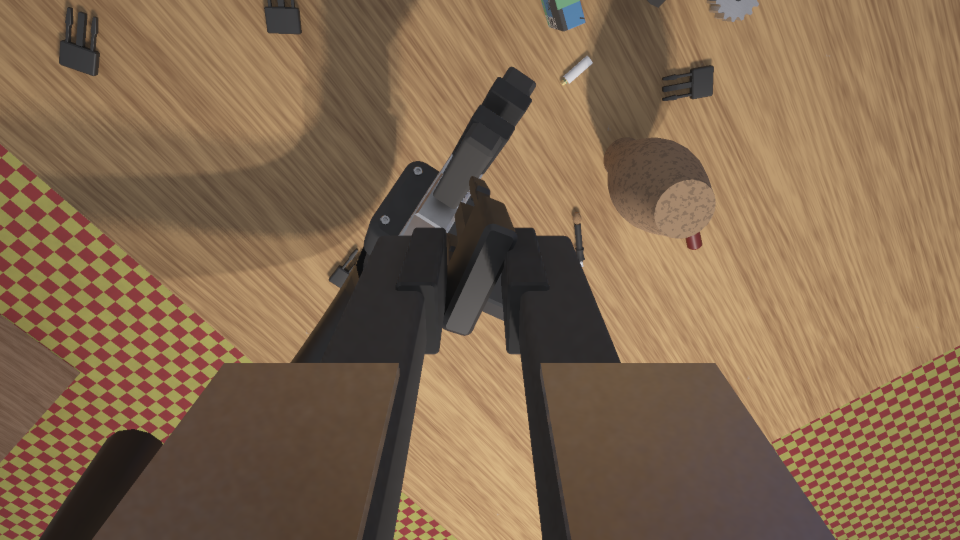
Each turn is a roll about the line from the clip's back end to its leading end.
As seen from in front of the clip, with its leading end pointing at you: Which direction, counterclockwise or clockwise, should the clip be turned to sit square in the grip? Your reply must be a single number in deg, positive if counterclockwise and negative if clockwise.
-24
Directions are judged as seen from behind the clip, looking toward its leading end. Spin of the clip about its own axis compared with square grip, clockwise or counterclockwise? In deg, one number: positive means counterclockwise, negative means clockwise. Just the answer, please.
-24
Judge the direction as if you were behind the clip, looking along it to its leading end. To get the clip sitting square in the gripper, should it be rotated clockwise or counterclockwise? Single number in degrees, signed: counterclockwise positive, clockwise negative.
24
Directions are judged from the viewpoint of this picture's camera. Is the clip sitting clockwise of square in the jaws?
yes
